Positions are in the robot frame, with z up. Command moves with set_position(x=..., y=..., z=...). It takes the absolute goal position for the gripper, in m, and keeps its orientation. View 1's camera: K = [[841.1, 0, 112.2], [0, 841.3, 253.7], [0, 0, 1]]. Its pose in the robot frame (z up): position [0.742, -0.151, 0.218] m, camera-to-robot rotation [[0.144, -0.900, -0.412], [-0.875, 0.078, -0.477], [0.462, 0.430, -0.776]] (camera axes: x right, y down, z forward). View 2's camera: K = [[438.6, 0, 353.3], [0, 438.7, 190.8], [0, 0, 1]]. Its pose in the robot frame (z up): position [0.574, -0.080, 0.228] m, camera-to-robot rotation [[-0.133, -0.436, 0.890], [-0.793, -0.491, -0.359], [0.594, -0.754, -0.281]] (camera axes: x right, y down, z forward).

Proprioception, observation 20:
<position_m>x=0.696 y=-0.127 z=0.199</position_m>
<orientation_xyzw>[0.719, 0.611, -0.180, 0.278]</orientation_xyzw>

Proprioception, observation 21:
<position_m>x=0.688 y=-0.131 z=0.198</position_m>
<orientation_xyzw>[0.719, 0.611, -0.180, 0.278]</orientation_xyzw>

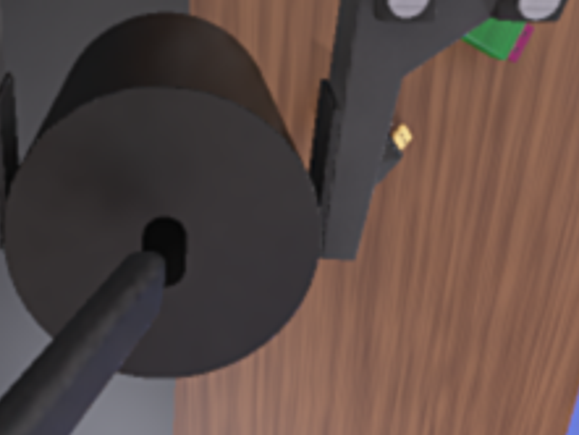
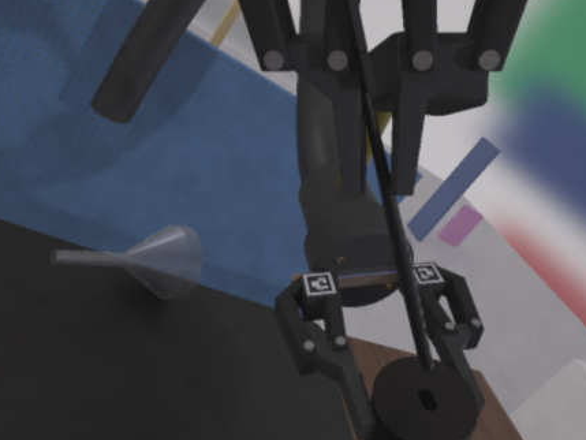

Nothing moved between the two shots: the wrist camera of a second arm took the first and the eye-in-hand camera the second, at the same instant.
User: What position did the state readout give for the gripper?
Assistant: x=0.688 y=-0.131 z=0.198
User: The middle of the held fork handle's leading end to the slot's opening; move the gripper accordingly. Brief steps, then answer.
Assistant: Now at x=0.688 y=-0.131 z=0.198
Move by x=-0.004 y=-0.010 z=-0.012
x: 0.688 - 0.004 = 0.684
y: -0.131 - 0.010 = -0.141
z: 0.198 - 0.012 = 0.186
Answer: set_position(x=0.684, y=-0.141, z=0.186)
